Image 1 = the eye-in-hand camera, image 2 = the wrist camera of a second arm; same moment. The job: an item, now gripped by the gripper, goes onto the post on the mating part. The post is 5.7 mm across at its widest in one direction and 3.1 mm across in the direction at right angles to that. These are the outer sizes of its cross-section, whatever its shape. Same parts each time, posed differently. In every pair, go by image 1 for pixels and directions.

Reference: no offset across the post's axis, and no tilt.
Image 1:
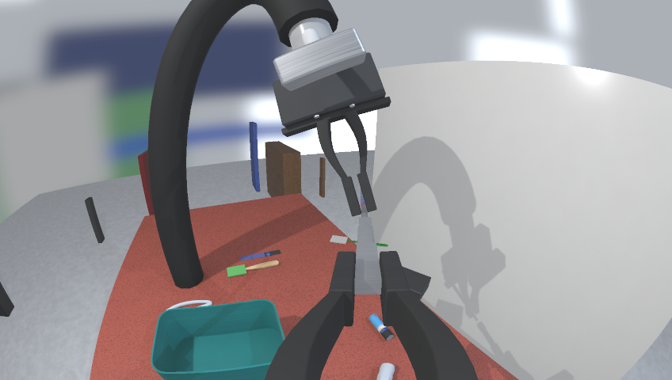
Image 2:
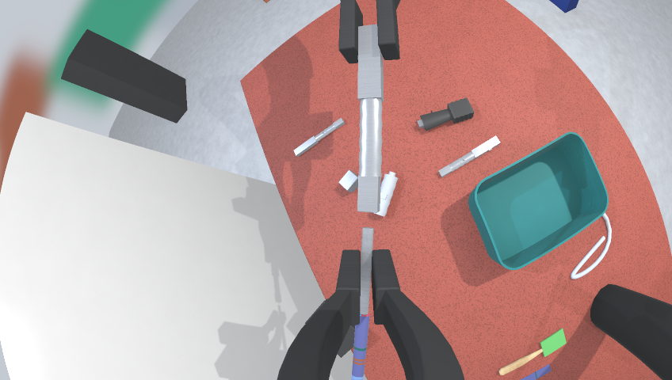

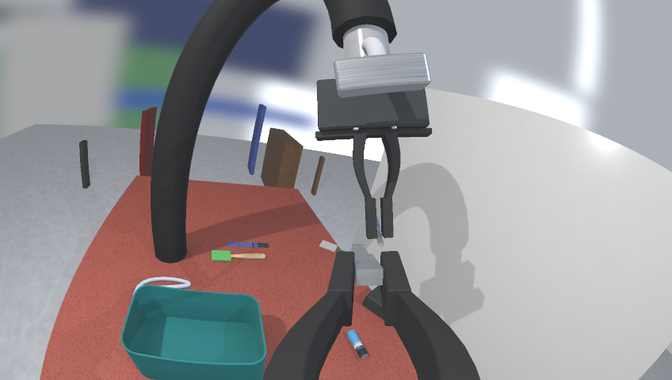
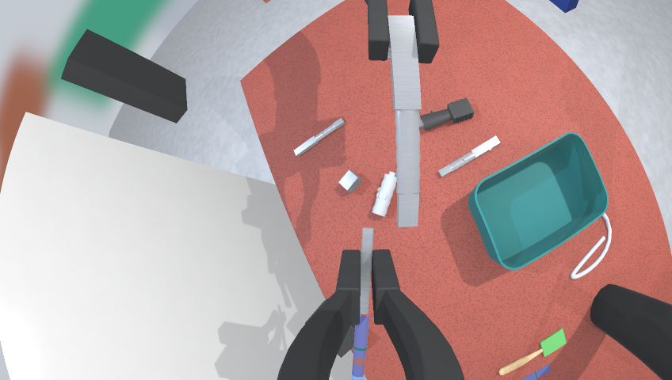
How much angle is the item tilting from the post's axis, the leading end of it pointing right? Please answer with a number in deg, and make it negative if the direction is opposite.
-5

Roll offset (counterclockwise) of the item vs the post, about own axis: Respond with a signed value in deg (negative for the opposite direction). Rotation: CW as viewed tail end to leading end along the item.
+13

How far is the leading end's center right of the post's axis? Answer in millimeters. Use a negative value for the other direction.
-19.6

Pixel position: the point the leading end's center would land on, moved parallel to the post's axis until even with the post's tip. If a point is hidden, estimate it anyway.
(357, 247)

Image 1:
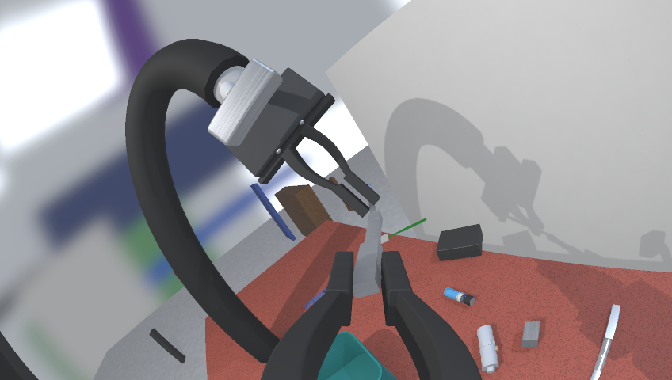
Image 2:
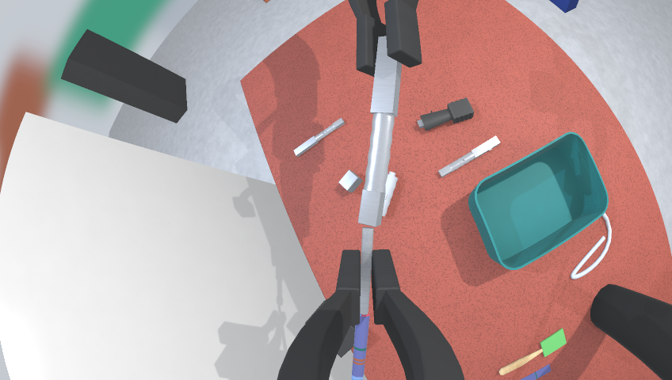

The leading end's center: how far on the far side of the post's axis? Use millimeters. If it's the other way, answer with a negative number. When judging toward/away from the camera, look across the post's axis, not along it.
+2.8

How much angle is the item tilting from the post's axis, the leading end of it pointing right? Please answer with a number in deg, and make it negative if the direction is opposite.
+6

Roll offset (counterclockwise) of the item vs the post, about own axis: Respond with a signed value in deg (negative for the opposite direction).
-11

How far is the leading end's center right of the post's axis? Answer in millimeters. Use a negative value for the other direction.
+1.2

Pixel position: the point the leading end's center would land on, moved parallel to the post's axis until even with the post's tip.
(375, 216)

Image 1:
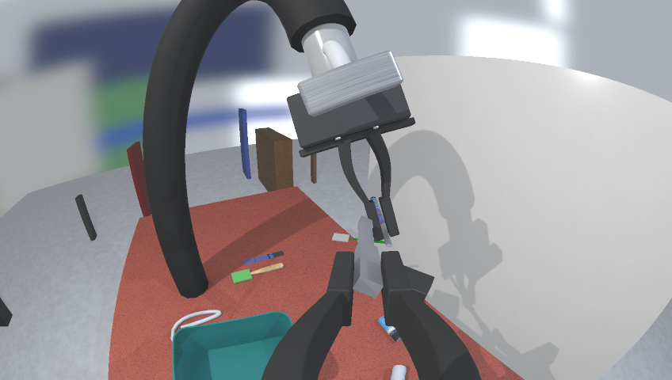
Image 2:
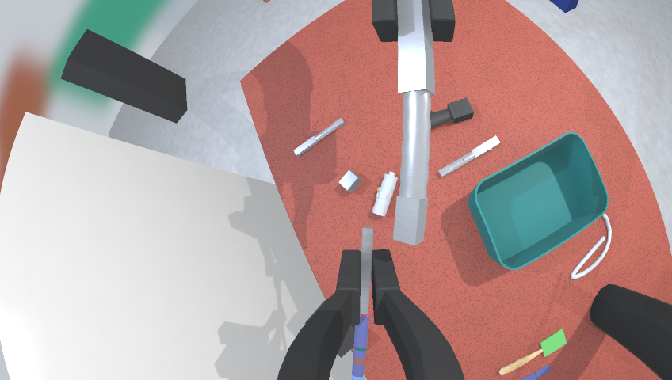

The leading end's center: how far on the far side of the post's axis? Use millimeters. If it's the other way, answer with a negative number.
-27.9

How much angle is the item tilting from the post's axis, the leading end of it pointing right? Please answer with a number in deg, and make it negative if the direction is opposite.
+1

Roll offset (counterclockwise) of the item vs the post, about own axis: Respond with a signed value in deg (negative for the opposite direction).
-27

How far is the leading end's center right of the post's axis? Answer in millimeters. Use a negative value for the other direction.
-14.6

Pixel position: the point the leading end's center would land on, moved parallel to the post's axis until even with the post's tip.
(364, 221)

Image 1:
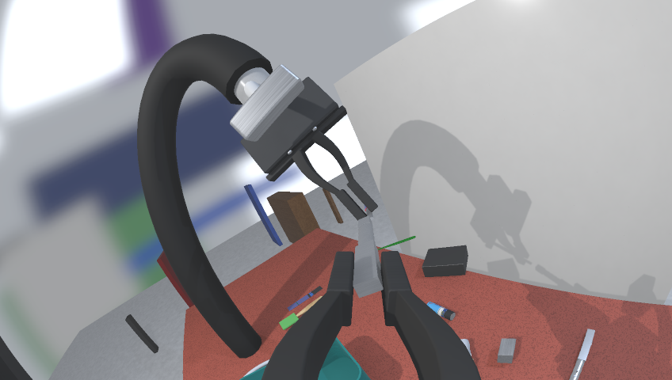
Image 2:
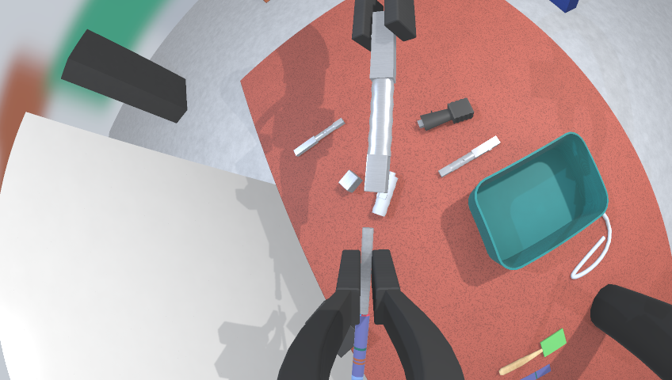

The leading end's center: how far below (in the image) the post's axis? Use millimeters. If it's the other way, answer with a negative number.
-2.0

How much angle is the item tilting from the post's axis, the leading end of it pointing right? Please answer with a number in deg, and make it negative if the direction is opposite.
+1

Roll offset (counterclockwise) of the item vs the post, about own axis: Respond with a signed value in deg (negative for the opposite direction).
-3

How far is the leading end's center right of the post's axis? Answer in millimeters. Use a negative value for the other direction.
-5.7

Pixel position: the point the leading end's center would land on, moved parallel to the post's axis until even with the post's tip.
(364, 216)

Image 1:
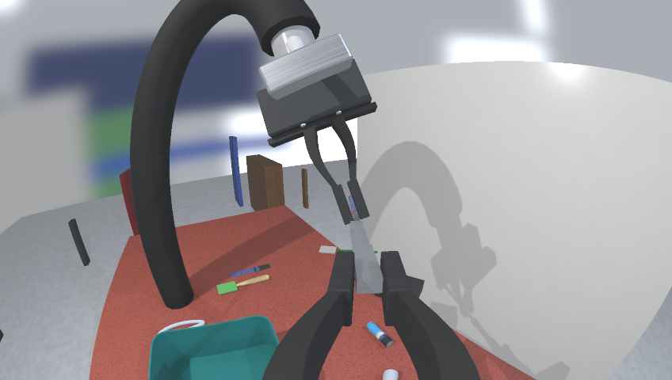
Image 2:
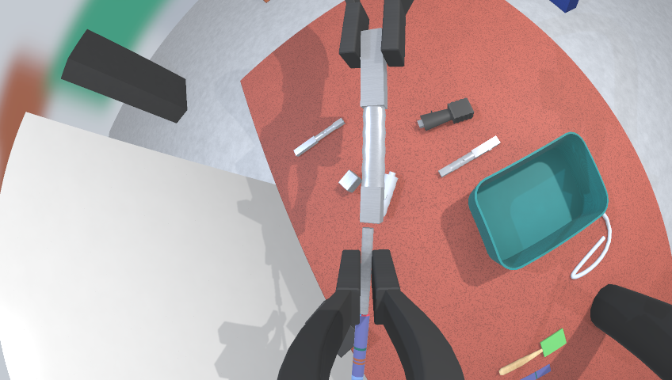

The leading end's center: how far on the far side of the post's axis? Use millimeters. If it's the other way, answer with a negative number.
-2.4

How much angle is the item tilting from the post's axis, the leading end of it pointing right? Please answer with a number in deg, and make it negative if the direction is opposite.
0

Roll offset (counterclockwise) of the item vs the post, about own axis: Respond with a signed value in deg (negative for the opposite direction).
-4

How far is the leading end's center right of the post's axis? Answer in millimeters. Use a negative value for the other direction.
-1.7

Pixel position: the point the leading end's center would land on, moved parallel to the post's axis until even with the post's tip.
(355, 224)
